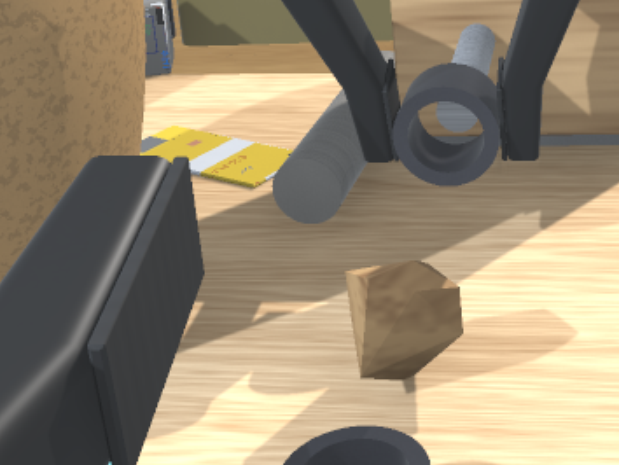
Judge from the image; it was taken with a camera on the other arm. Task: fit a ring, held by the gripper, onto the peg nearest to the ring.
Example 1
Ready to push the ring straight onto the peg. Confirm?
Yes. It's lined up and straight, so slide it straight on.
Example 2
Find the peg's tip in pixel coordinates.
x=457, y=112
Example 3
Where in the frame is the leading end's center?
x=453, y=110
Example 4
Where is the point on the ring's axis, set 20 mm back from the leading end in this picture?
x=445, y=137
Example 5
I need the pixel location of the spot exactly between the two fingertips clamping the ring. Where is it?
x=452, y=144
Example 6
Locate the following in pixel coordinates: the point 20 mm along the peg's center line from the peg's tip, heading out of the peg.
x=449, y=139
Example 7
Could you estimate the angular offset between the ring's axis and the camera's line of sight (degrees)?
22°
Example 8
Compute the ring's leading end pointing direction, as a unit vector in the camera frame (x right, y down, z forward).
[0.08, -0.31, 0.95]
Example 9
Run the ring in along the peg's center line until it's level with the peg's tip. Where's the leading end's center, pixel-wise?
x=454, y=110
